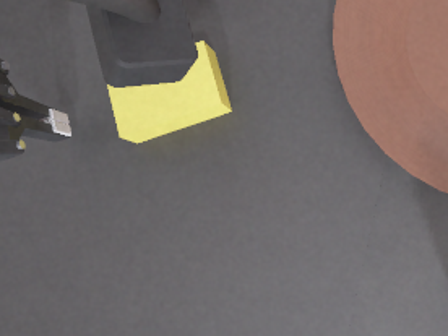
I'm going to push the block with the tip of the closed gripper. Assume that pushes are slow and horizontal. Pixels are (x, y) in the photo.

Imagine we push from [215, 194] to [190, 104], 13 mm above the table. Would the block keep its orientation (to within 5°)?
No
